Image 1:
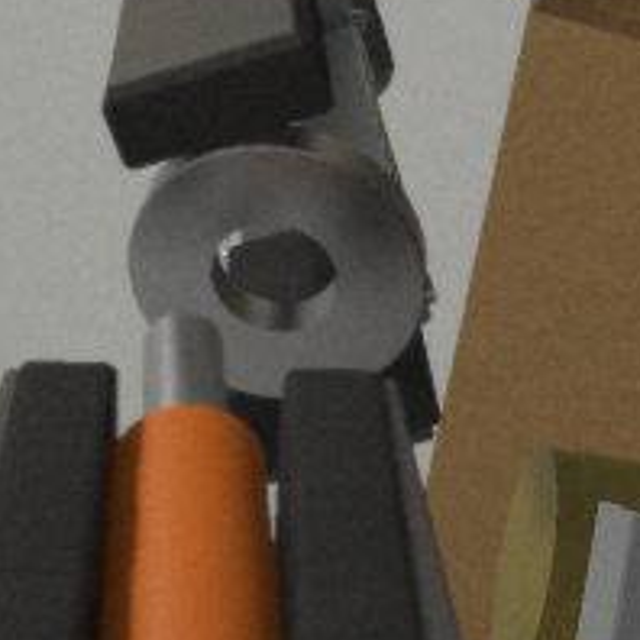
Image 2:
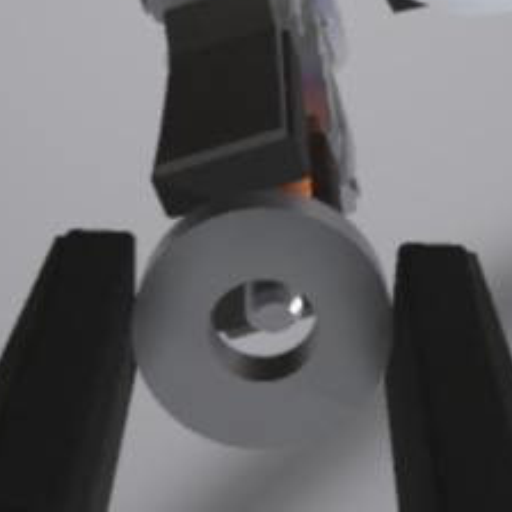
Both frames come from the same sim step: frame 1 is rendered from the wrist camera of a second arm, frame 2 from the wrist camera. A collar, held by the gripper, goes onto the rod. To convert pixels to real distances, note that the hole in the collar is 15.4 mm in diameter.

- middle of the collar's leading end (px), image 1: [273, 278]
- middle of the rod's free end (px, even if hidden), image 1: [182, 337]
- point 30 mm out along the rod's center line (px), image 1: [177, 186]
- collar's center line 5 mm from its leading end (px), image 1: [279, 252]
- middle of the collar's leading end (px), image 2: [263, 307]
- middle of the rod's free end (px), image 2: [274, 318]
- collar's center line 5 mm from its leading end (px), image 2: [263, 330]
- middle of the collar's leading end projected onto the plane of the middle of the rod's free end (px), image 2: [262, 263]
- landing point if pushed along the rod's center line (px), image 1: [280, 323]

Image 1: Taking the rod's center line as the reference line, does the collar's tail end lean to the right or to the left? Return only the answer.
right

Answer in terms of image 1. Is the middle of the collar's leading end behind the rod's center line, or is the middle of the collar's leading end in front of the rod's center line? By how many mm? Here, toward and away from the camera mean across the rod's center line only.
0 mm
